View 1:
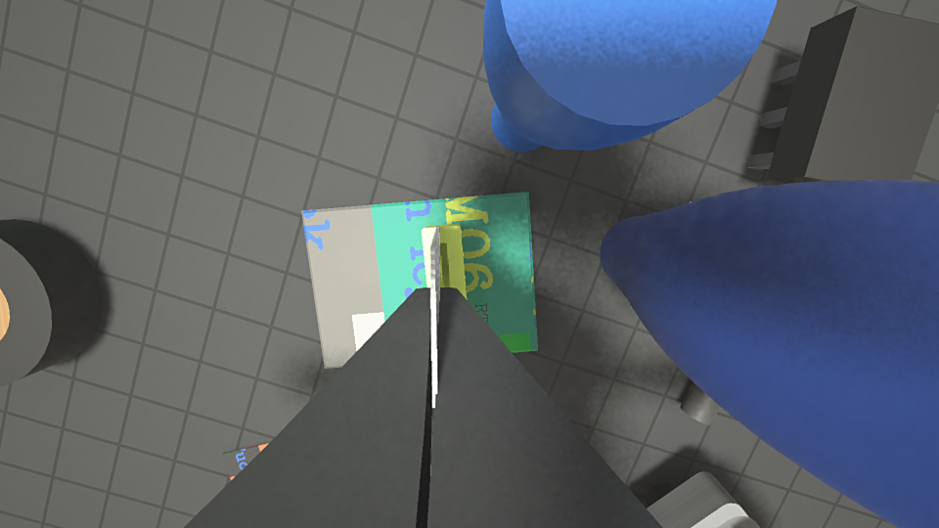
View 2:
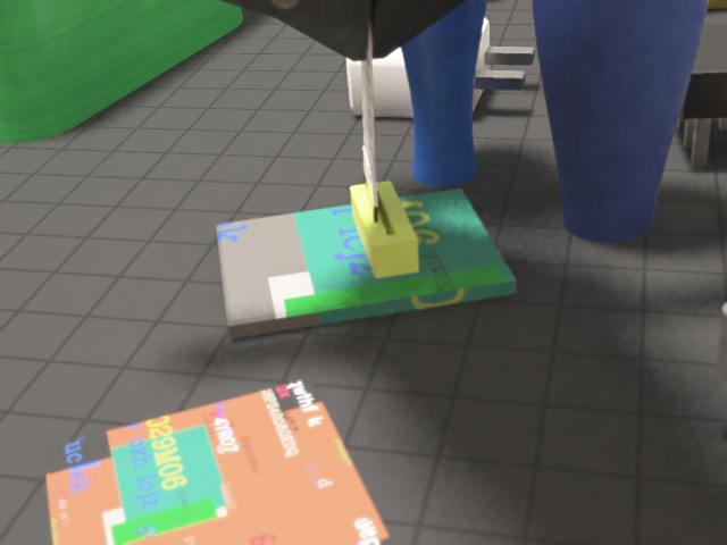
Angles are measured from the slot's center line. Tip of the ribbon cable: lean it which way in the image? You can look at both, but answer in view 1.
Right
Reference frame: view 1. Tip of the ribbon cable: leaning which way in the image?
Left
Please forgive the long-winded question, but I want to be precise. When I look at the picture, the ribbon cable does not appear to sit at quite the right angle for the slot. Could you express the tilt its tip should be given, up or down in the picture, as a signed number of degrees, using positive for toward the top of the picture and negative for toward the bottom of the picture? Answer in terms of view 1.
+2°
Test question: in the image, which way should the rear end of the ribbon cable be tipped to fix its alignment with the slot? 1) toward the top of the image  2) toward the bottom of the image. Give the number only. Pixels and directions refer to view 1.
2
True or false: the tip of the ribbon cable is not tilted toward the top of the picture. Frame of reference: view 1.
True
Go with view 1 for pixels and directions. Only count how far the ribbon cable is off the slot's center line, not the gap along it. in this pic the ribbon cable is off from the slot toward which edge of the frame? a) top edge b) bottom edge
a
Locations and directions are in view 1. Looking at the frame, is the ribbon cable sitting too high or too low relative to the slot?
Too high
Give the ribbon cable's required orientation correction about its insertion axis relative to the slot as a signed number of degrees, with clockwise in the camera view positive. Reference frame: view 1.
-4°
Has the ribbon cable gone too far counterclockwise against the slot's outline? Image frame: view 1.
No
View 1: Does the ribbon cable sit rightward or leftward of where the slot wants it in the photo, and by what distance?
Leftward, 2 mm
